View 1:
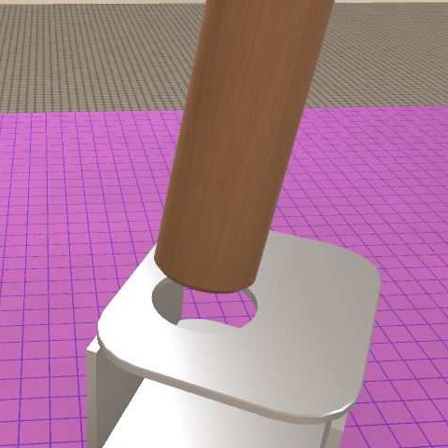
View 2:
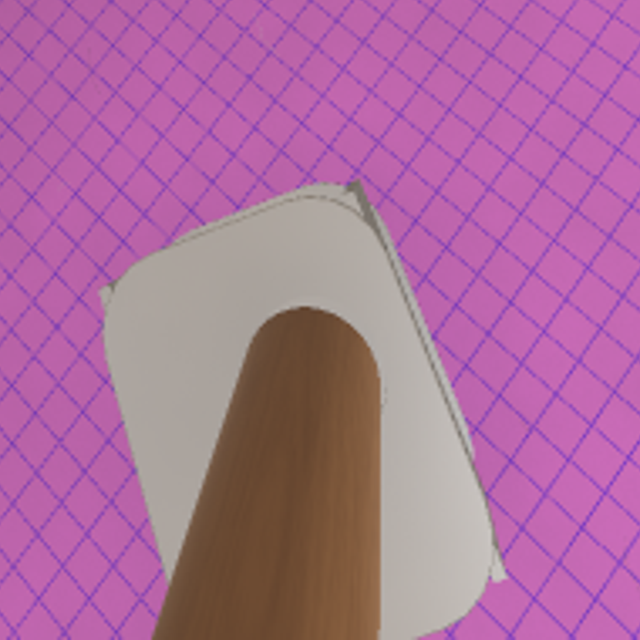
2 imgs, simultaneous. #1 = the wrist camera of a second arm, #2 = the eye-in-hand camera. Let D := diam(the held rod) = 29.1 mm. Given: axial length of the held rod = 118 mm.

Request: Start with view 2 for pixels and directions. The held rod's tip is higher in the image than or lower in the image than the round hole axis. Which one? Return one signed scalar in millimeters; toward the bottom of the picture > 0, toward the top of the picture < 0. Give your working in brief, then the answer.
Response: Tip at (311, 375), round hole at (316, 373)
Gap along the axis ≈ 11.0 mm
Pushed straight in, it lands at (316, 361)
Its miss has a component of 11.8 px toward the top of the picture
Scale that way ≈ 5.06 px/mm
Offset = 11.8 / 5.06 = 2.3 mm
=> -2.3
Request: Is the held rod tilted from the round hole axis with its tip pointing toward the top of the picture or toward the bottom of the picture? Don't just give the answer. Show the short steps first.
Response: Tip at (311, 375)
50 mm back along its center line: (286, 530)
If it were straight, that would be at (285, 462)
The difference has a component of 70.3 px toward the bottom of the picture
At about 7.48 px/mm, that's 70.3 / 7.48 = 9.4 mm
Its rear end leans asin(9.4 / 50) = 11° that way, so its tip points toward the top of the picture
=> Up
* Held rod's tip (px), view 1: (203, 272)
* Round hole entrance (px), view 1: (204, 299)
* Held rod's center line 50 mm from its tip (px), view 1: (245, 95)
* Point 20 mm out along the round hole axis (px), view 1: (211, 242)
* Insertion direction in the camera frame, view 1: [-0.01, 0.83, 0.55]
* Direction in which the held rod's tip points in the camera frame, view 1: [-0.15, 0.89, 0.43]
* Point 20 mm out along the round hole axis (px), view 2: (309, 400)
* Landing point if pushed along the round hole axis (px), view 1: (199, 303)
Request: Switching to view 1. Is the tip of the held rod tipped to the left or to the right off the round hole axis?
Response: Left
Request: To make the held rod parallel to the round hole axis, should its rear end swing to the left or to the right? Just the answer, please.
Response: Left
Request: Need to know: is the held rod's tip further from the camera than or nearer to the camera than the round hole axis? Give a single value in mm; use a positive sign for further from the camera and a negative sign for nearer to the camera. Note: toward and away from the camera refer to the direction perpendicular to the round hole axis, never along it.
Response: -2.0
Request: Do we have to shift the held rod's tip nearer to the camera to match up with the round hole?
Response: No
